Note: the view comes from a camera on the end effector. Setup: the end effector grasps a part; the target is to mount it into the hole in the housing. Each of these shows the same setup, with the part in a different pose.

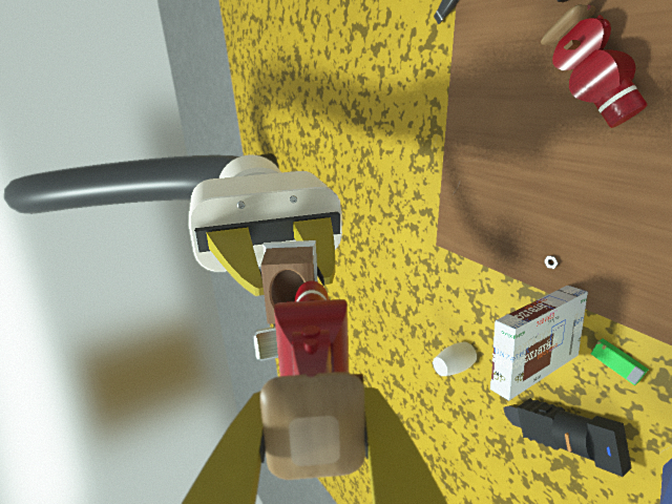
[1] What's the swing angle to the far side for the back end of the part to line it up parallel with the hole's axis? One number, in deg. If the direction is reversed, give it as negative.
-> +6
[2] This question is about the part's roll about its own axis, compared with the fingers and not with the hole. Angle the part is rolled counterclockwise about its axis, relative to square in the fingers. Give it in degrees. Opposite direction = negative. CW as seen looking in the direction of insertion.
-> 0
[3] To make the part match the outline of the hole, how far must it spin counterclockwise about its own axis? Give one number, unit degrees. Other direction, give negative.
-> 0
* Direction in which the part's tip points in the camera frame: [-0.07, -0.29, 0.95]

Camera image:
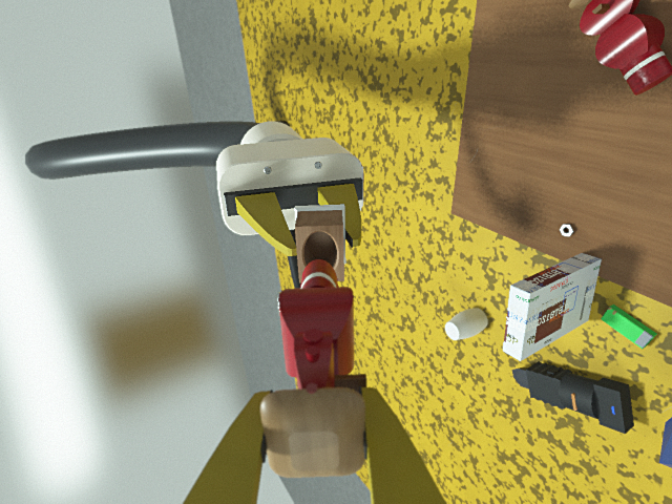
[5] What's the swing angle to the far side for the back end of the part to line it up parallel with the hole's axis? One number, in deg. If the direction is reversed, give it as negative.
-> 0
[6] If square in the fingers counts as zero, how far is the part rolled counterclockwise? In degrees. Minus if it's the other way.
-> 0
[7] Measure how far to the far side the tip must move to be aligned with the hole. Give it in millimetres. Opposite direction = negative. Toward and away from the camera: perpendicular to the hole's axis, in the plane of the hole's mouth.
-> 0.0
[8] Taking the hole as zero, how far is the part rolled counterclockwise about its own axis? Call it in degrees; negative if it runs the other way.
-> 0
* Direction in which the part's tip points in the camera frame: [-0.02, -0.46, 0.89]

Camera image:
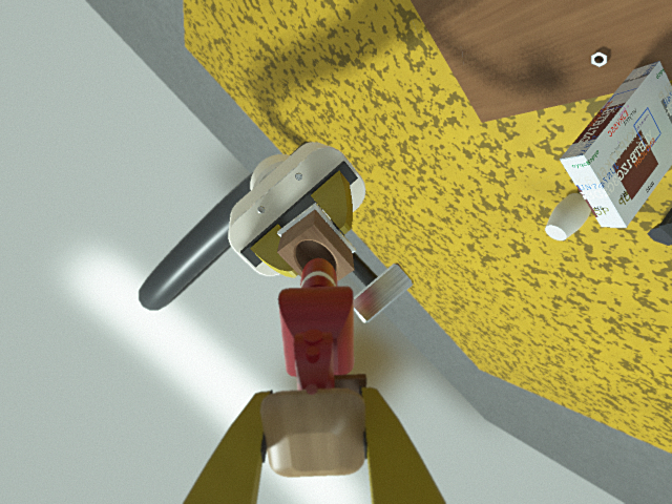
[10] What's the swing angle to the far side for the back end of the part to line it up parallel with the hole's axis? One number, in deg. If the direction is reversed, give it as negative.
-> -1
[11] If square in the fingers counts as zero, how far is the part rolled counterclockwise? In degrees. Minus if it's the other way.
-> 0
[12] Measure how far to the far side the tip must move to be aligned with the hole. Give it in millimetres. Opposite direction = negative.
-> +2.5
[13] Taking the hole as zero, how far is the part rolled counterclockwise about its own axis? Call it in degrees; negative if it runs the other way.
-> -37
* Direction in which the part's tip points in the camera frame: [-0.02, -0.47, 0.88]

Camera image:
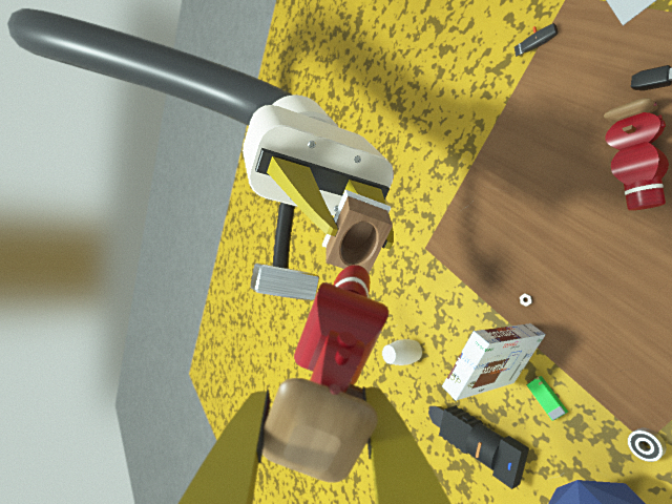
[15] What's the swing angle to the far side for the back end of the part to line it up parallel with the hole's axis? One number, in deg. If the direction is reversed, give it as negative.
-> +3
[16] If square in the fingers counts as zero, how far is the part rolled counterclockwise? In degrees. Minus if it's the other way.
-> -20
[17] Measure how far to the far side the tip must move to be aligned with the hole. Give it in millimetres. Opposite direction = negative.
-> -4.5
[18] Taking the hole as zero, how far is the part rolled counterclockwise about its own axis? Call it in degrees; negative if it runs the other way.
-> +3
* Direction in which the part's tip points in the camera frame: [0.15, -0.42, 0.89]

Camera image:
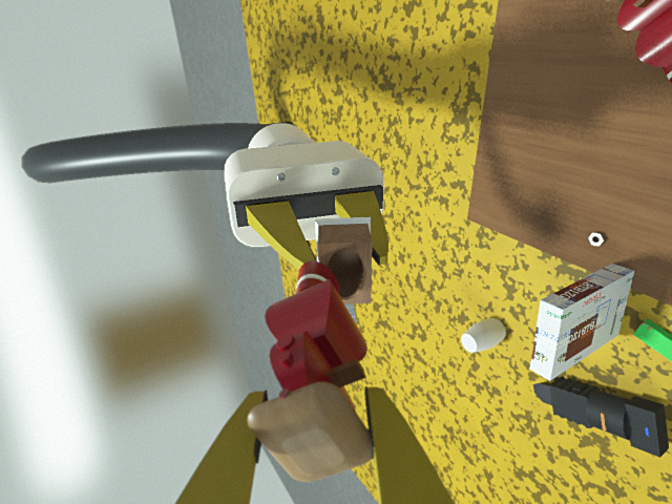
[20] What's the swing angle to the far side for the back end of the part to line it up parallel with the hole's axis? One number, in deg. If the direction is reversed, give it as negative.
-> 0
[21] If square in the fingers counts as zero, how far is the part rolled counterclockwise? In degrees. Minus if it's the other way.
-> +25
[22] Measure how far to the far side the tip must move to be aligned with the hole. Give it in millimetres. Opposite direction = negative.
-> -2.1
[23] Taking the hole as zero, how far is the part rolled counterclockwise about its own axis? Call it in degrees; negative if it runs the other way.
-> +25
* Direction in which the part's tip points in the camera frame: [-0.02, -0.46, 0.89]

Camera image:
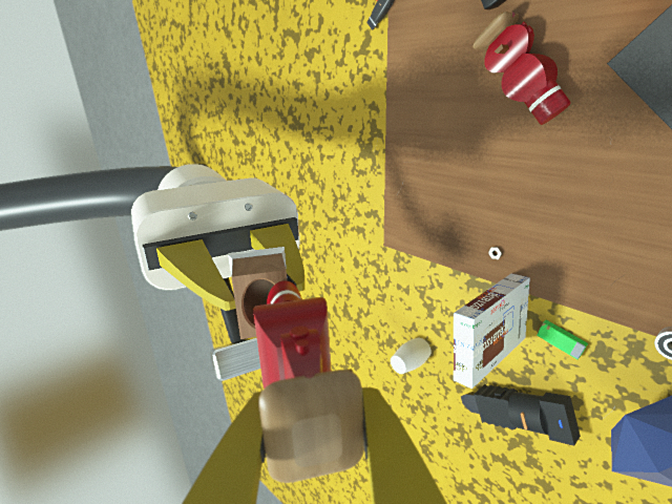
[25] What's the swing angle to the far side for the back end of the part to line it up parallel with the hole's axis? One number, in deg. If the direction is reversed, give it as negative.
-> +4
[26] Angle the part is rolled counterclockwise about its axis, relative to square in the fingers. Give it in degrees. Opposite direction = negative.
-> +1
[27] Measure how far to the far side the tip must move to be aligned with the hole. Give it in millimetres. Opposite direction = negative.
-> -1.1
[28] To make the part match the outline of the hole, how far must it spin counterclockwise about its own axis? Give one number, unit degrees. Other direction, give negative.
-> 0
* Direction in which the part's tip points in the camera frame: [-0.22, -0.30, 0.93]

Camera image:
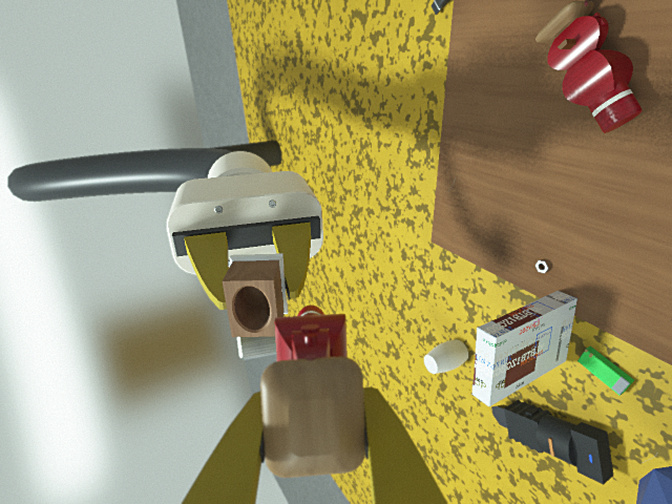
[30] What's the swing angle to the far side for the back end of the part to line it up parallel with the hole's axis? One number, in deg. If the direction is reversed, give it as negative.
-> +20
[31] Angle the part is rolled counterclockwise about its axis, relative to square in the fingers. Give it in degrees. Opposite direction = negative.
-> 0
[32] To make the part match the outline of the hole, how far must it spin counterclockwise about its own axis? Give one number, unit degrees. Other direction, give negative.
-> 0
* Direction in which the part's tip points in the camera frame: [-0.07, -0.10, 0.99]

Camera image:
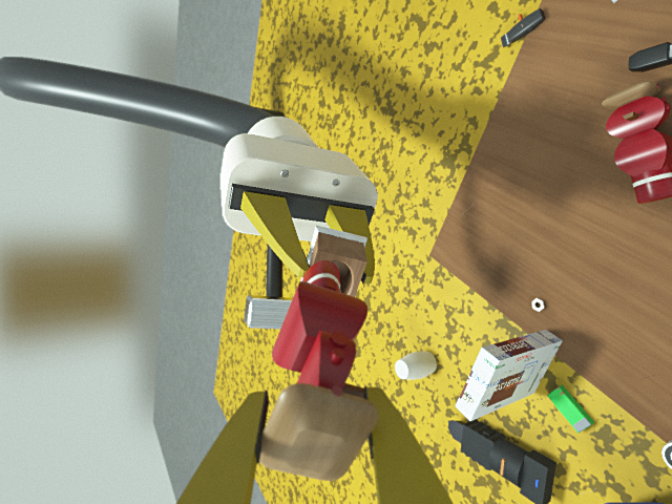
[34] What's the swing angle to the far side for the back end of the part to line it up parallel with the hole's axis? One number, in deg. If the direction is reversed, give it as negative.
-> 0
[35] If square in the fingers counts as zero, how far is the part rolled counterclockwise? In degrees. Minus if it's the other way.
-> -23
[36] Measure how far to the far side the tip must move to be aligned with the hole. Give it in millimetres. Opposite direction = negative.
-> +6.7
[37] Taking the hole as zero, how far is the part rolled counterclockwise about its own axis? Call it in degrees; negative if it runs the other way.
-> -6
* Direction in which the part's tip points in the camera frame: [-0.02, -0.46, 0.89]
